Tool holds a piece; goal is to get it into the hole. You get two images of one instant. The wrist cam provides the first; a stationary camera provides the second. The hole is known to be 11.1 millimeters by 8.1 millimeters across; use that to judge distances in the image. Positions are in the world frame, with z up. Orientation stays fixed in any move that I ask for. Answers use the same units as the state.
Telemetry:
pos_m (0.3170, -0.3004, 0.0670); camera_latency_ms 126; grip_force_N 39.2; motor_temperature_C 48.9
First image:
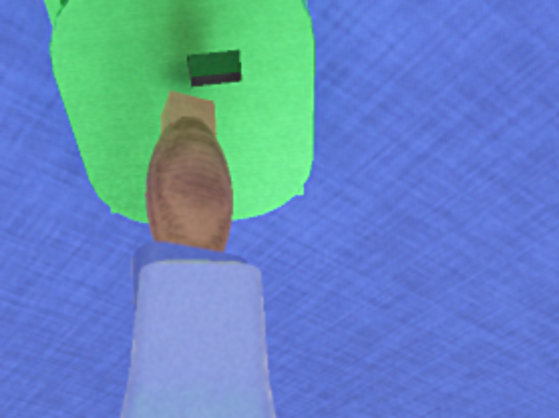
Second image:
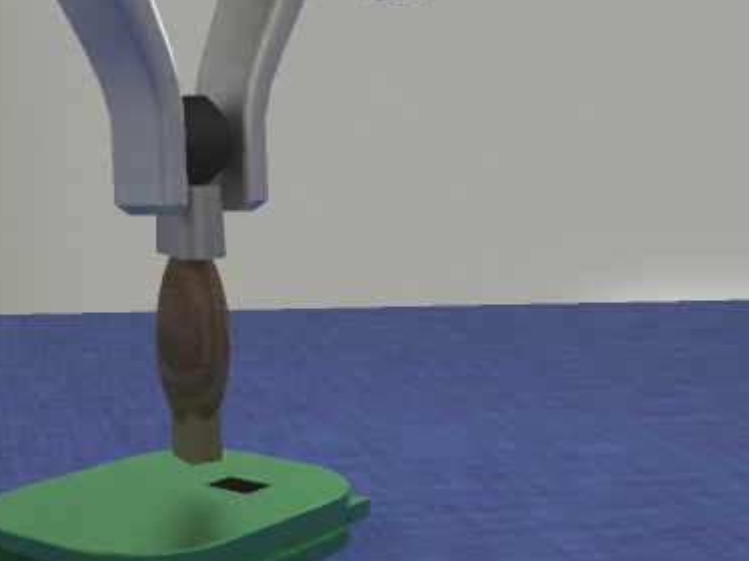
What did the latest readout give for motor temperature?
48.9 C
